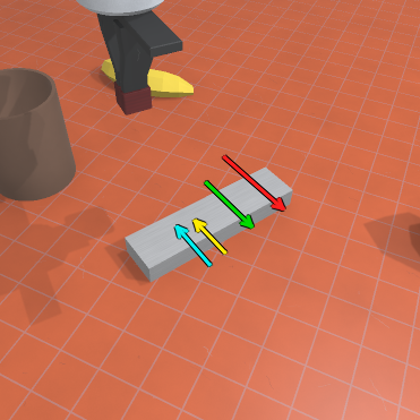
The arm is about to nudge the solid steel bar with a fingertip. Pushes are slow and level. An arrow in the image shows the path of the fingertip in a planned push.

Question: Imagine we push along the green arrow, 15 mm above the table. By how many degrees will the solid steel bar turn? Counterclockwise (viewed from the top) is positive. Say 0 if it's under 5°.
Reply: -40
